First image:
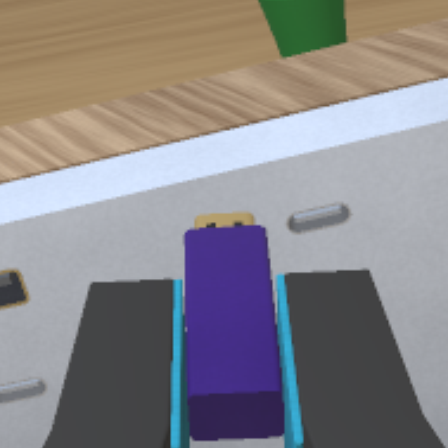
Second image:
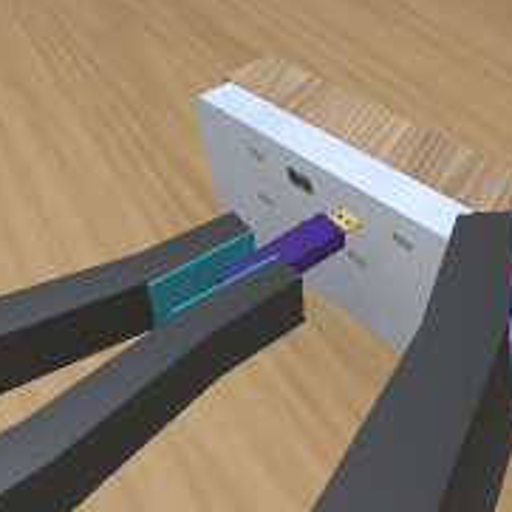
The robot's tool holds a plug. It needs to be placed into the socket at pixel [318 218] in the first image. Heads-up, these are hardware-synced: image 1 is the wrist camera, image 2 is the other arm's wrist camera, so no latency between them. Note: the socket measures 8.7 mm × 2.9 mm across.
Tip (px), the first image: (224, 220)
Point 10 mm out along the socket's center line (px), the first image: (324, 253)
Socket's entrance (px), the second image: (402, 242)
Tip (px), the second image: (353, 217)
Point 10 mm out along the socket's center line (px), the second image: (375, 258)
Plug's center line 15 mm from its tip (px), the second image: (310, 242)
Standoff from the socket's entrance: 6.9 mm
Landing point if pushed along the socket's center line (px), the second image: (372, 206)
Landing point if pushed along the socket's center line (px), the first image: (223, 197)
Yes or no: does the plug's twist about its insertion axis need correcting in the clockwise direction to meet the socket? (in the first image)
No
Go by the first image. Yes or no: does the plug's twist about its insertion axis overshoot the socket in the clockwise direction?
Yes
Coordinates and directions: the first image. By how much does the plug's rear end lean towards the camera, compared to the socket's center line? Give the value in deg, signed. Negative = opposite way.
-3
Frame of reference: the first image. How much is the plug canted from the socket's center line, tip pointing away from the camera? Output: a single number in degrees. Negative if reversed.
-3
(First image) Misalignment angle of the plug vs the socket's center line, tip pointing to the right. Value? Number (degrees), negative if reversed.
0
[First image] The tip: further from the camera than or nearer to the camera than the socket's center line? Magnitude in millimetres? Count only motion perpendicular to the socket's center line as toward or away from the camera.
5.2 mm nearer
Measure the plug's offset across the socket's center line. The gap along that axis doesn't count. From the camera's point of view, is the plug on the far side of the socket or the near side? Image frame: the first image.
The near side
